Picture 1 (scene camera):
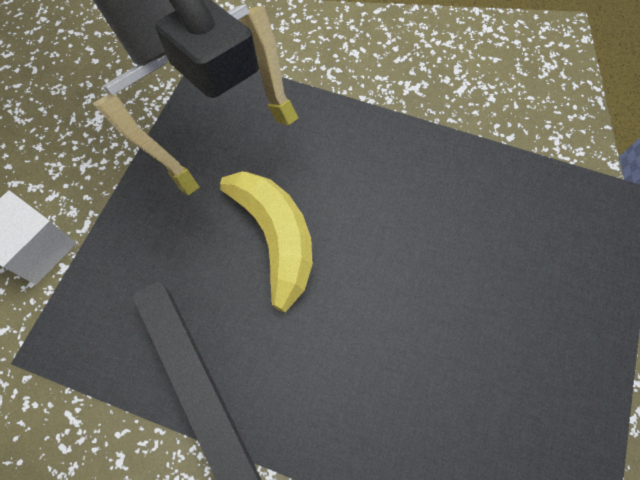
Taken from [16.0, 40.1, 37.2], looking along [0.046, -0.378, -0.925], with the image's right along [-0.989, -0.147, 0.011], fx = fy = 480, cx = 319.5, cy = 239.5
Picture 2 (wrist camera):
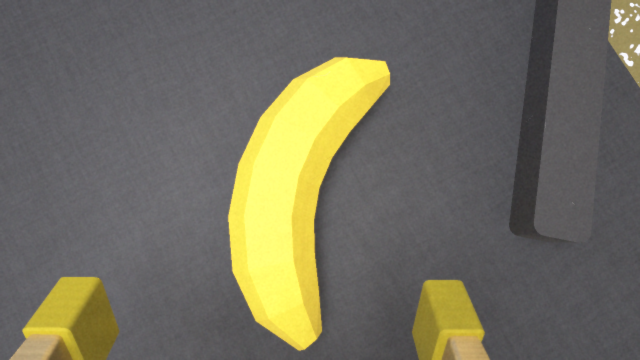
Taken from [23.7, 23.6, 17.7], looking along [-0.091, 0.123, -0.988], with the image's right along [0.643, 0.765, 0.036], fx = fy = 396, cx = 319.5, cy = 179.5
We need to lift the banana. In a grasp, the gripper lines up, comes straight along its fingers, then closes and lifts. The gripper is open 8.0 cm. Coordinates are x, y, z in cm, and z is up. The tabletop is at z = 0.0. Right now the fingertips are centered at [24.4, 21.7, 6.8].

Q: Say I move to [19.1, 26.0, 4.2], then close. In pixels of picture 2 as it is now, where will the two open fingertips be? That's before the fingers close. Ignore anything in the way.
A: [160, 91] and [386, 96]

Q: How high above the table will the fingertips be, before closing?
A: 4.2 cm

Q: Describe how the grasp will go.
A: The fingers miss it, and close on air.
